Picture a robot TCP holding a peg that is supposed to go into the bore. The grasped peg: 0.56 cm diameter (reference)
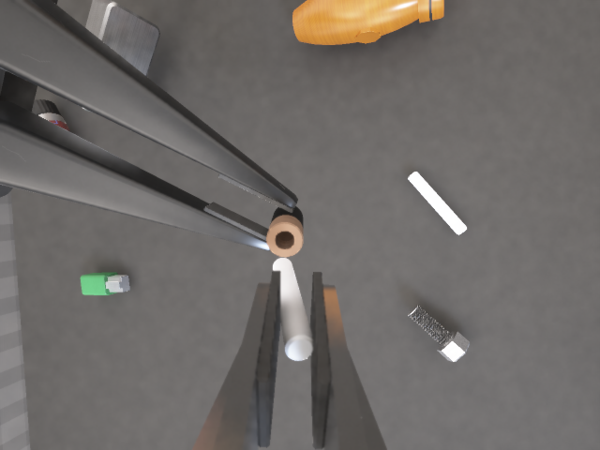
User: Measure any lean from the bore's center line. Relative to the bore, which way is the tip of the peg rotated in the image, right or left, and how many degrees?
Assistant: Left, 8 degrees

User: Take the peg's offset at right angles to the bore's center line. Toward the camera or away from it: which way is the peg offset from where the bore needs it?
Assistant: Away

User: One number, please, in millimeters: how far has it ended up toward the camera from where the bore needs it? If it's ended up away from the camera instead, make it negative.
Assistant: -5 mm

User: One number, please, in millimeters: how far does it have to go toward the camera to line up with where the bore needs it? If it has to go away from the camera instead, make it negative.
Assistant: +5 mm
